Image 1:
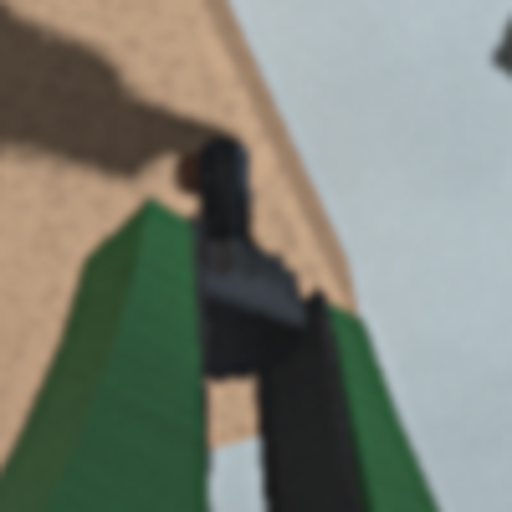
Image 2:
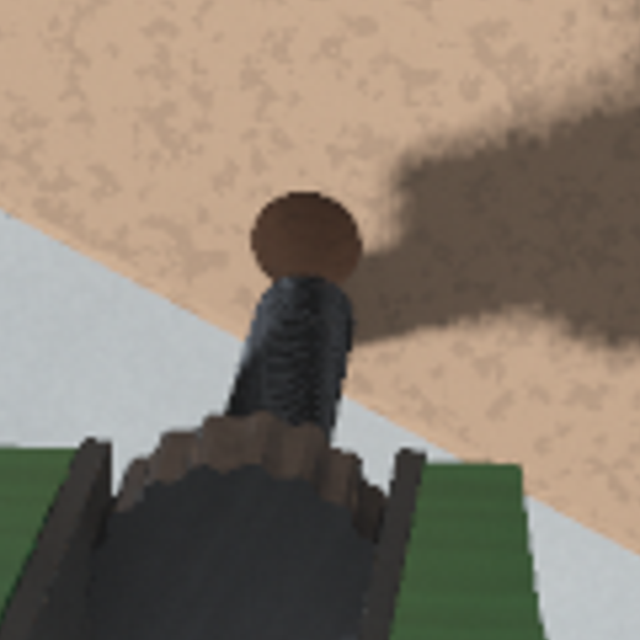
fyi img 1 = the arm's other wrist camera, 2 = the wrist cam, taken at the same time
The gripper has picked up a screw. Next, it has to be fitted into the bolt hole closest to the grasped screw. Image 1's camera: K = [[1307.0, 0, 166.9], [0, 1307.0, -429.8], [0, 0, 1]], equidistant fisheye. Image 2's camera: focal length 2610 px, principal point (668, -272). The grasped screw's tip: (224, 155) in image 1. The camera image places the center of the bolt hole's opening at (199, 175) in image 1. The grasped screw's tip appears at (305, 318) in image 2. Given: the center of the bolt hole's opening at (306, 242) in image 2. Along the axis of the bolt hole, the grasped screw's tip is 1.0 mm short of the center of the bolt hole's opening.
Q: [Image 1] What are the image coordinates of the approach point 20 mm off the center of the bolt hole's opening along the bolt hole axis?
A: (204, 288)
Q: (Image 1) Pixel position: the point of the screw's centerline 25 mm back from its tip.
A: (225, 299)
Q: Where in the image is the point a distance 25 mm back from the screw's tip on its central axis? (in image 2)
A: (247, 550)
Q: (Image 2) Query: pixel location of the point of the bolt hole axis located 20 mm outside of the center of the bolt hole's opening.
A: (250, 415)
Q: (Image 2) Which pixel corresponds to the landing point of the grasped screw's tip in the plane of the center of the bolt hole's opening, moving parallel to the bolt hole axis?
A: (307, 310)
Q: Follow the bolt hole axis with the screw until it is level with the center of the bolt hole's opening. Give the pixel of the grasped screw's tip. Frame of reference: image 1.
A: (223, 151)
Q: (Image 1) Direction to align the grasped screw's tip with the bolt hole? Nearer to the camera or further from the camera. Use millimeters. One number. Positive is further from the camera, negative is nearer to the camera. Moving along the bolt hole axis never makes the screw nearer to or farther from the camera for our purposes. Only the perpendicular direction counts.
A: +3.3
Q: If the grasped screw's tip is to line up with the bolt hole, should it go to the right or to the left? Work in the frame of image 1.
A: Left
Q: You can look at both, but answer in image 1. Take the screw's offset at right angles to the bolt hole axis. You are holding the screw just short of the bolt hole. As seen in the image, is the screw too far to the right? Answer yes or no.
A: Yes
